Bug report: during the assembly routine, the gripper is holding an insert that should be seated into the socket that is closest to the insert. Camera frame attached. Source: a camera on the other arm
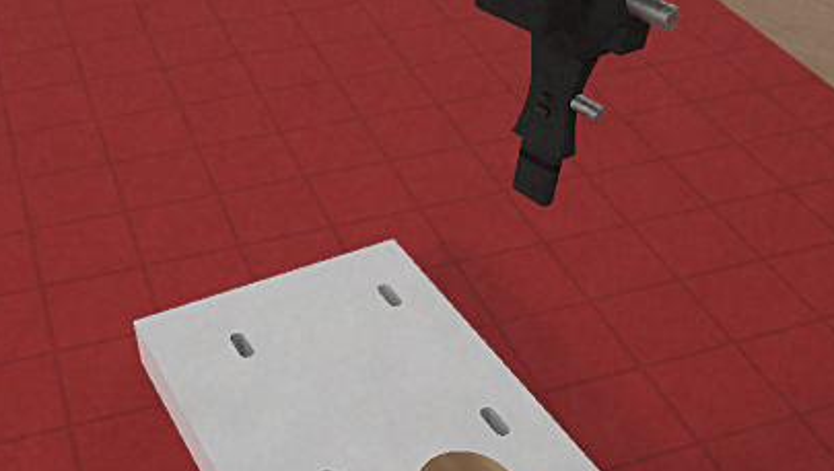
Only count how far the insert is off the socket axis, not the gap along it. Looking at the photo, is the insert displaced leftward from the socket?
No
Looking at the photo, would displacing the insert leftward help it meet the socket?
Yes
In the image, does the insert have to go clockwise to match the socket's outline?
Yes.
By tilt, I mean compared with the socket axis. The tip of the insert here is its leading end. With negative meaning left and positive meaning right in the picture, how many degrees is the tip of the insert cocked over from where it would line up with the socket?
-5°
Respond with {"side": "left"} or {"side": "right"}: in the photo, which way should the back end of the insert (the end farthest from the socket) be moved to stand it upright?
{"side": "left"}
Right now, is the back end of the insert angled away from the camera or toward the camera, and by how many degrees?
Away from the camera, 4 degrees
